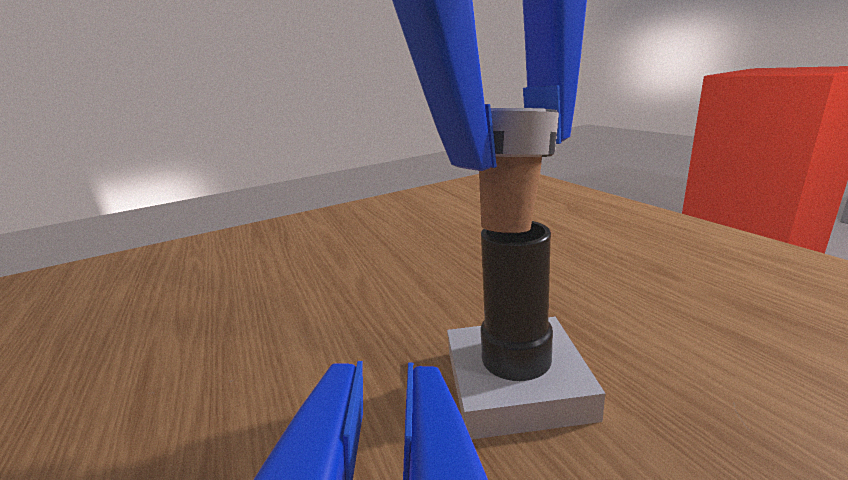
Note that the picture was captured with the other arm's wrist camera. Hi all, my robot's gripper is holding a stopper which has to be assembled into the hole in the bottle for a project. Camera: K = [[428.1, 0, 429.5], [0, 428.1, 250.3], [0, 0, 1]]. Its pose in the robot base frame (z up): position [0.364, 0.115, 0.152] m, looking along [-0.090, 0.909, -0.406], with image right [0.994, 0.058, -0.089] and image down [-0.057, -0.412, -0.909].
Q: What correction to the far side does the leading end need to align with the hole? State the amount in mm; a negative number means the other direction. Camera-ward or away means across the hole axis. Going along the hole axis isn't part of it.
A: 3
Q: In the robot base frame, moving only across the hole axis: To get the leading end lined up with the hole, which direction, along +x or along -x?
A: +x
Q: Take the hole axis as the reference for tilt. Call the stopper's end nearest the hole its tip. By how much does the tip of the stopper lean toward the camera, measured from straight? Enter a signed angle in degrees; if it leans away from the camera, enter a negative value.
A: 9°
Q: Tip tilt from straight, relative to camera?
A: 9° toward the camera.
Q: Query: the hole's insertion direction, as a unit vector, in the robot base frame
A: [0.00, 0.00, -1.00]
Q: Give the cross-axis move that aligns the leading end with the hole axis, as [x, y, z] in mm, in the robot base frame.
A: [4.3, 2.6, 0.0]
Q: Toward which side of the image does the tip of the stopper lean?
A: Left
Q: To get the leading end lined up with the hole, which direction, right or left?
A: Right
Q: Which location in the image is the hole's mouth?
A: [515, 231]
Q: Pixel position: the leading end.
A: [505, 227]
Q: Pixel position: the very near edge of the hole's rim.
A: [515, 242]
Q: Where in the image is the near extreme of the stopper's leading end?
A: [505, 232]
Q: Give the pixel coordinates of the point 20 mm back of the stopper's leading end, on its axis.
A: [508, 178]
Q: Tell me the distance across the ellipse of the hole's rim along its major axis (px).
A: 59 px
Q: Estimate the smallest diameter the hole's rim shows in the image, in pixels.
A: 22 px
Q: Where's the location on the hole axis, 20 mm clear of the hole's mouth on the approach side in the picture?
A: [514, 185]
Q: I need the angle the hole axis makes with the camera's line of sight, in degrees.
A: 68 degrees
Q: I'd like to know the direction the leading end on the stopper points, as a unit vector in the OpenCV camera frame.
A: [-0.02, 0.96, 0.27]
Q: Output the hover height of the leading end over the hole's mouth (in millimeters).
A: 3 mm
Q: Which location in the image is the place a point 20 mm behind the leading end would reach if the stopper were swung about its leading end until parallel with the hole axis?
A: [504, 180]
